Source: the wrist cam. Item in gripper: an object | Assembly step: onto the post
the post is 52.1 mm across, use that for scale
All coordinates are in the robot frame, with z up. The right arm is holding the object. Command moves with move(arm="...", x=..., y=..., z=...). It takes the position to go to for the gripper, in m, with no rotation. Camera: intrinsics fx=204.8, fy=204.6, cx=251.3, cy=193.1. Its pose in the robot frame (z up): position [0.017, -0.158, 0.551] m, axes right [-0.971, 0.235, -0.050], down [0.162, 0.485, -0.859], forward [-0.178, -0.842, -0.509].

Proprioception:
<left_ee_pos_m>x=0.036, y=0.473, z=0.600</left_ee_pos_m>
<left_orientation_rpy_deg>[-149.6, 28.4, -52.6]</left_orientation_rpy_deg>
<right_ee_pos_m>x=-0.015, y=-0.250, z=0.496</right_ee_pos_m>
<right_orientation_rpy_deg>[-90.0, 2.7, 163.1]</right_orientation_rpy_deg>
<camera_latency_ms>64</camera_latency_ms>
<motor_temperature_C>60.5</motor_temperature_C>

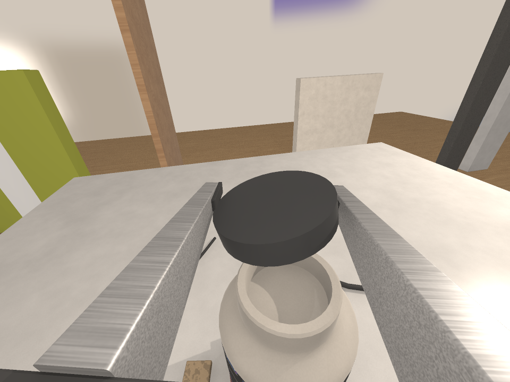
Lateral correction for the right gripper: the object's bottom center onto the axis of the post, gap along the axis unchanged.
move(arm="right", x=-0.017, y=-0.238, z=0.496)
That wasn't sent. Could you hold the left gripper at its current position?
move(arm="left", x=0.036, y=0.473, z=0.600)
